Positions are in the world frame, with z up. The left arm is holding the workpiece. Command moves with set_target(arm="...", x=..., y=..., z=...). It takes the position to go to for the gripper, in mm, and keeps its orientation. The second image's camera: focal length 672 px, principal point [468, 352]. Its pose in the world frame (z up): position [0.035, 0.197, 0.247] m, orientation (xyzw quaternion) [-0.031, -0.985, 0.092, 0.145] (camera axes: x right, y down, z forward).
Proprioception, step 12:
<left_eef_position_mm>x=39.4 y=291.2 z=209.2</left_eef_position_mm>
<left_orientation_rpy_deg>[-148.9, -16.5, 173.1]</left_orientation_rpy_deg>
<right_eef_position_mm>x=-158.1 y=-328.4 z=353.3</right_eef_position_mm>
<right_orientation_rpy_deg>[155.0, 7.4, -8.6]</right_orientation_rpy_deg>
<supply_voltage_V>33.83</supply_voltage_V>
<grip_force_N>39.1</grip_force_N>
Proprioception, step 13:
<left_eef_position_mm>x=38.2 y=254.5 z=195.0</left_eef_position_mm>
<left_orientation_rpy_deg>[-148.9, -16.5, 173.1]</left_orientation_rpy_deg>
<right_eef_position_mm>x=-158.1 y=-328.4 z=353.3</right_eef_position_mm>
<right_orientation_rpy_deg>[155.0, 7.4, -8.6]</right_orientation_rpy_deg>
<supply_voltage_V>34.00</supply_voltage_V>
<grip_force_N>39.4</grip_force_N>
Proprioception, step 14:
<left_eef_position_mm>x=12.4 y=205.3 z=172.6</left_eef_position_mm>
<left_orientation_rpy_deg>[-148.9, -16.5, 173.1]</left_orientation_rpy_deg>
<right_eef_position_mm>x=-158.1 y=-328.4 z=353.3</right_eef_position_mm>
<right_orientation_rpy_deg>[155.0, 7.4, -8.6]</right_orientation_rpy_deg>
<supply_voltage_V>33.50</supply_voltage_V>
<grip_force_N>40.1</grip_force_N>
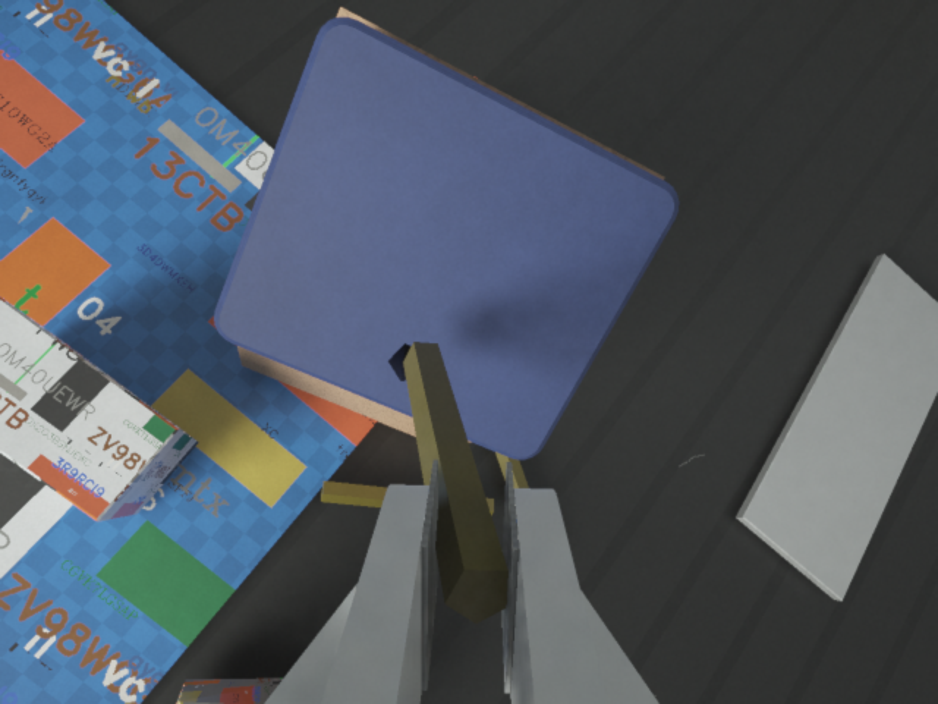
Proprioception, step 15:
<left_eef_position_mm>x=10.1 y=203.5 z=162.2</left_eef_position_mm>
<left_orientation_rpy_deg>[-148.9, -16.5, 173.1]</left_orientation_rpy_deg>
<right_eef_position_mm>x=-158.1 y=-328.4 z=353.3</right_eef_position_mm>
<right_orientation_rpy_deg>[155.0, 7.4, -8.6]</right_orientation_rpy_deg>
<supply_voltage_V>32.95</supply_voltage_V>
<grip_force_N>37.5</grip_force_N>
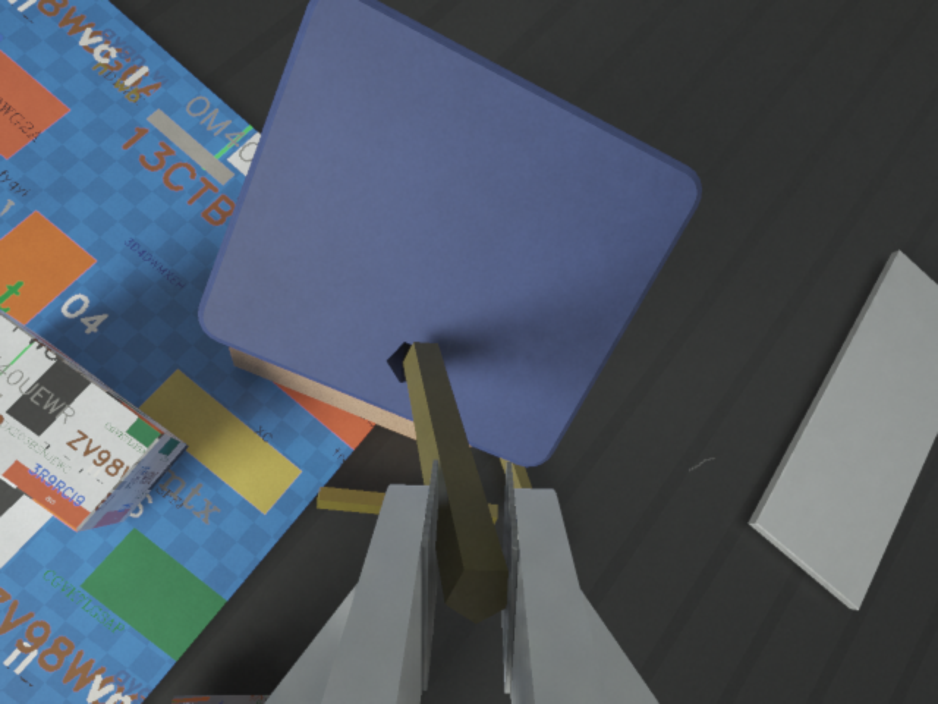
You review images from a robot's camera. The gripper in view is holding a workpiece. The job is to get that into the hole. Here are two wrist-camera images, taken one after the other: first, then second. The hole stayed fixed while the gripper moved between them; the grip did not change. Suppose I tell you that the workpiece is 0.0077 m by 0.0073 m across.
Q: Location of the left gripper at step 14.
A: x=12.4 y=205.3 z=172.6
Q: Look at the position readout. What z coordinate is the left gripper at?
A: 162.2 mm
